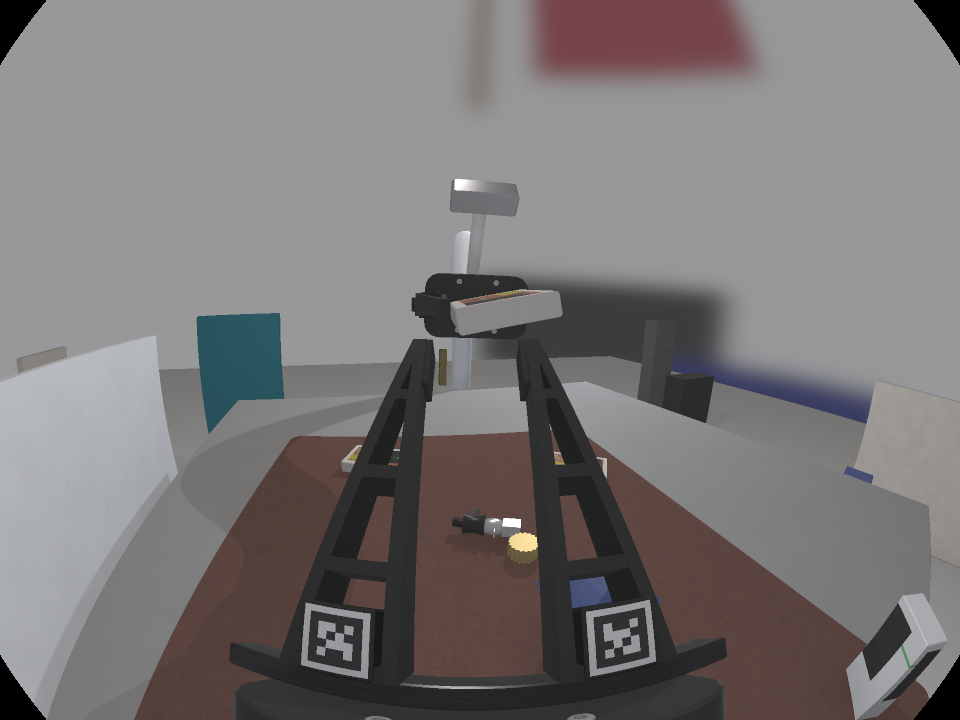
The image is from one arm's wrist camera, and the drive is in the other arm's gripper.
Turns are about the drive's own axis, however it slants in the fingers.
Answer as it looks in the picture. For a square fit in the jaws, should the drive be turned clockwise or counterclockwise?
clockwise
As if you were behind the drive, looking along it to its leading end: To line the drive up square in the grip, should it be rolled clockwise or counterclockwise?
counterclockwise
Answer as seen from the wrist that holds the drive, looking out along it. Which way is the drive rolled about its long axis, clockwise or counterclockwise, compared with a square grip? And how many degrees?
clockwise, 13 degrees
